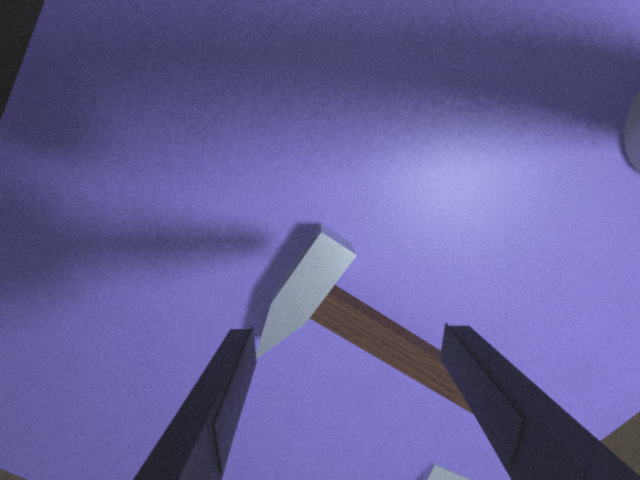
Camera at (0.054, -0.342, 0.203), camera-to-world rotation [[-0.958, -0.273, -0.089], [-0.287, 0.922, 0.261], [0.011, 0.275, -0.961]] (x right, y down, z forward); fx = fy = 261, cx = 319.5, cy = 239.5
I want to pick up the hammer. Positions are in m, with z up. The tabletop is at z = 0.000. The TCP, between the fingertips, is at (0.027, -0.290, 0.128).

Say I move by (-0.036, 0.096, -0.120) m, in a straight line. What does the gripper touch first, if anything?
The hammer
